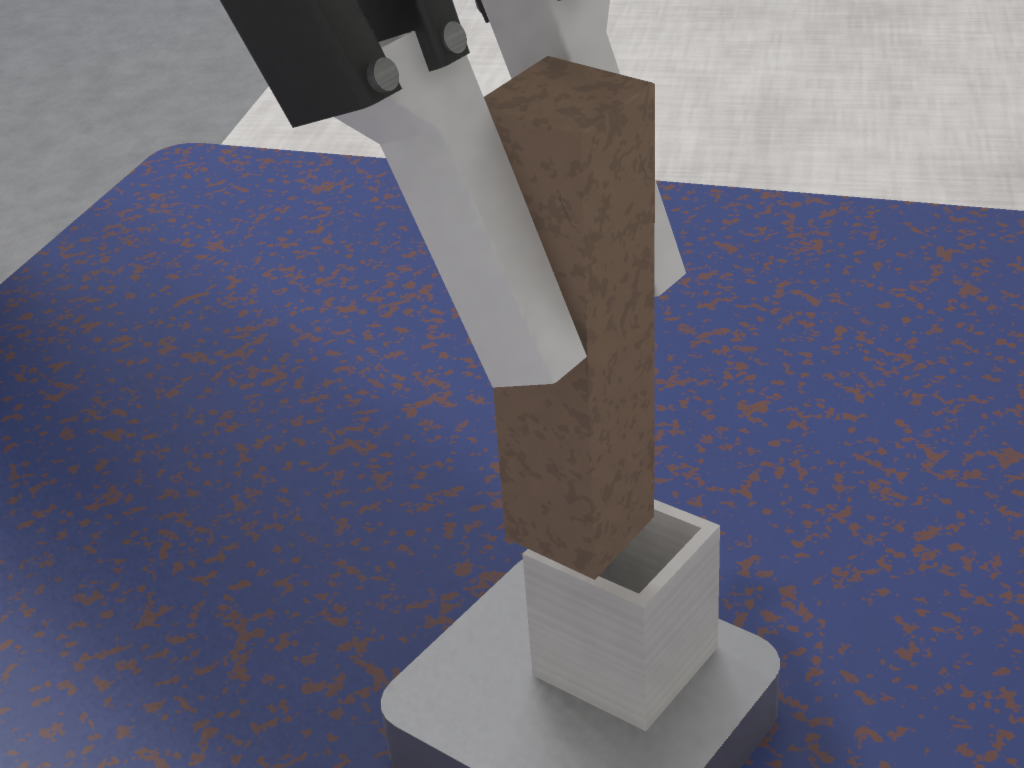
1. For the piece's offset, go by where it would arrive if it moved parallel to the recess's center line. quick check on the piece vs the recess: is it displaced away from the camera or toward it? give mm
toward the camera, 12.0 mm
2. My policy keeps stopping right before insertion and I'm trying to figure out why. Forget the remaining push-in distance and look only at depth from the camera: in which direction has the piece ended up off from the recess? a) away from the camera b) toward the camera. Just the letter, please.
b
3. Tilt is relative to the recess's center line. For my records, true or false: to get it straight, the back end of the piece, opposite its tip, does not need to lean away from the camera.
False
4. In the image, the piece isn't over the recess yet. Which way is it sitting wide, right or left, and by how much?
Left, 7.9 mm
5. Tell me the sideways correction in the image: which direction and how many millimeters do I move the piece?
Right, 7.9 mm
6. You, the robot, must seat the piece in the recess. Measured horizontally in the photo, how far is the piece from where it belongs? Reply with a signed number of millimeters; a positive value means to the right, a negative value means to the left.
-7.9 mm
